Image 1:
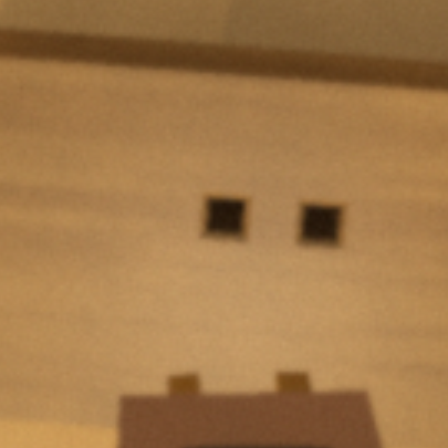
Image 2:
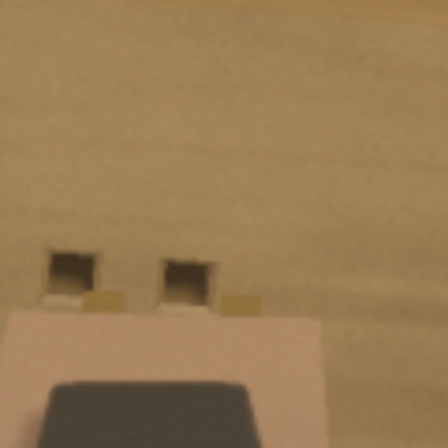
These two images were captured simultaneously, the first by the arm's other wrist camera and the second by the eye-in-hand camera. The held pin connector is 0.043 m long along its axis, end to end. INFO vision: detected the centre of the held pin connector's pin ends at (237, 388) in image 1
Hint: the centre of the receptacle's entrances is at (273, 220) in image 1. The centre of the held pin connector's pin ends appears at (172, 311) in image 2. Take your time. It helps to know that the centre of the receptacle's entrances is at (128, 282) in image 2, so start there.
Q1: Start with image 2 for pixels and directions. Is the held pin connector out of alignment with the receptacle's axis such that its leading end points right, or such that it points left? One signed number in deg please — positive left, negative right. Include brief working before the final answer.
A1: Leading end at (172, 311)
10 mm back along its center line: (167, 359)
If it were straight, that would be at (173, 360)
The difference has a component of 5.3 px left
At about 11.86 px/mm, that's 5.3 / 11.86 = 0.4 mm
Its rear end leans asin(0.4 / 10) = 2° that way, so its leading end points right
Final answer: -2
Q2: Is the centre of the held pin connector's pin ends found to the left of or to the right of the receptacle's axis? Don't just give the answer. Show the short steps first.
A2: Leading end at (172, 311), receptacle at (128, 282)
Gap along the axis ≈ 29.1 mm
Pushed straight in, it lands at (171, 194)
Its miss has a component of 41.3 px right
Scale that way ≈ 9.73 px/mm
Offset = 41.3 / 9.73 = 4.2 mm
Final answer: Right
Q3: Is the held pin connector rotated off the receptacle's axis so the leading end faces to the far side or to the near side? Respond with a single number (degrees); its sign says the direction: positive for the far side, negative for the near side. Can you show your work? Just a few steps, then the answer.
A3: If it were straight, the held pin connector would be seen about 24° from end-on
It's seen about 24° from end-on
Its rear end leans 24 - 24 = 0°
Final answer: 0
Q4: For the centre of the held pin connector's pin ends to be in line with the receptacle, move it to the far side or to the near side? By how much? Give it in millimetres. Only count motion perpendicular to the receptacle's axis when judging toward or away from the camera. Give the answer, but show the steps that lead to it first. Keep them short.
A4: Image 2: leading end at (172, 311), receptacle at (128, 282)
Image 1: leading end at (237, 388), receptacle at (273, 220)
Let g be the gap along the axis, d the offset away from image 2's camera, and s the offset to the right in image 2
s ≈ 4.2 mm
In image 2 it looks 2.4 mm out along the axis: 0.4 g + 0.92 d - 0.02 s = 2.4
In image 1 it looks 18.3 mm out along the axis: 0.32 g - 0.95 d - 0.06 s = 18.3
Solving: g = 28.8 mm, d = -9.8 mm
Final answer: Far side, 9.8 mm
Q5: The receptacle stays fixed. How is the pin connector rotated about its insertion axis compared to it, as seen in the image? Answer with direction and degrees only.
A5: counterclockwise 5 degrees
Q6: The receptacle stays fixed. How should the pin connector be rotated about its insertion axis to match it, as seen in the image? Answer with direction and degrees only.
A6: clockwise 5 degrees
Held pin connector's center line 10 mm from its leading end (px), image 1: (241, 427)
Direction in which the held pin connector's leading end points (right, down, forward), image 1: [-0.05, -0.29, 0.95]
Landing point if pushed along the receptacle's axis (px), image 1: (238, 294)
